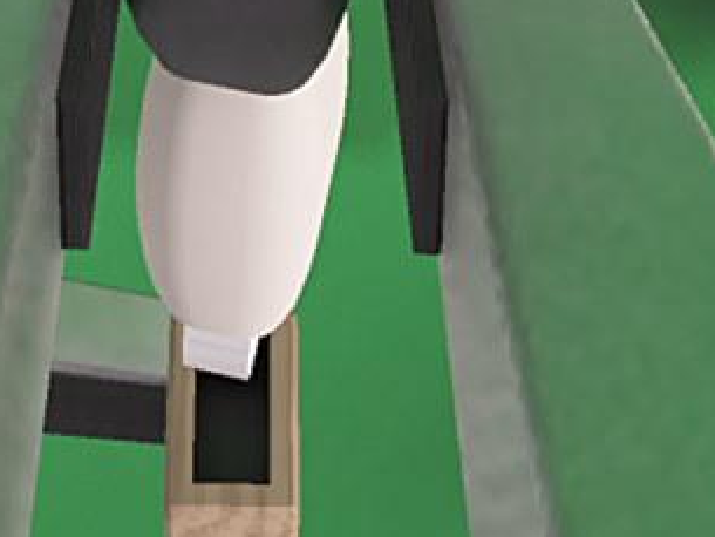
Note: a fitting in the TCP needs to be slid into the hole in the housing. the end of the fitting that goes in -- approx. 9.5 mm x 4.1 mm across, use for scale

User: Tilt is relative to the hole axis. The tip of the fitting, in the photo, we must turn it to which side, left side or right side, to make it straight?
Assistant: right
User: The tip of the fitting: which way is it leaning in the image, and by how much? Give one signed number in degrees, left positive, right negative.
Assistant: 2°
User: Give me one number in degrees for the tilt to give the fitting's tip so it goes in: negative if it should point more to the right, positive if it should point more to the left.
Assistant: -2°
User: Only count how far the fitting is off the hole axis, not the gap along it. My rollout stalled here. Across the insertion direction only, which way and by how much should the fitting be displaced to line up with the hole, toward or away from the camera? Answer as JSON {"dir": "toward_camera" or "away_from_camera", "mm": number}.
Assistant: {"dir": "toward_camera", "mm": 1.6}
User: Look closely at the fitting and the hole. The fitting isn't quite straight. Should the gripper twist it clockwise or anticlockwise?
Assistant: anticlockwise
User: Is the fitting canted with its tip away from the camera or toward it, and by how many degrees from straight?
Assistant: Tip toward the camera, 2°
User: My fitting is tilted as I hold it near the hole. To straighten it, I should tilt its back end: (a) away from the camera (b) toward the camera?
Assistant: b
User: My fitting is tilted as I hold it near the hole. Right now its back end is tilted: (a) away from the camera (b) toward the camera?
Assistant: a
